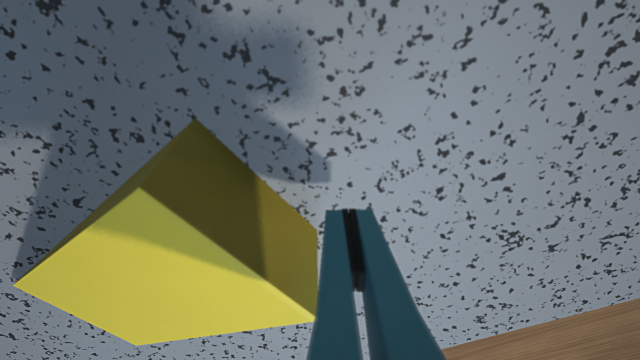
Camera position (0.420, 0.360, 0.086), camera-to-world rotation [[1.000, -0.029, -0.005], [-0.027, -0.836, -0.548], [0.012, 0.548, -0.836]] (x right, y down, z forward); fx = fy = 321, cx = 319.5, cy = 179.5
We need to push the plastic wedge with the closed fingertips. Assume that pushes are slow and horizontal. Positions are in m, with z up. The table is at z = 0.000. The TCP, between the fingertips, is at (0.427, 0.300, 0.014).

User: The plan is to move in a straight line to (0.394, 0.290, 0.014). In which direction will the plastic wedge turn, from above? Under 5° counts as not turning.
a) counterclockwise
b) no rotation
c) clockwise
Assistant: b
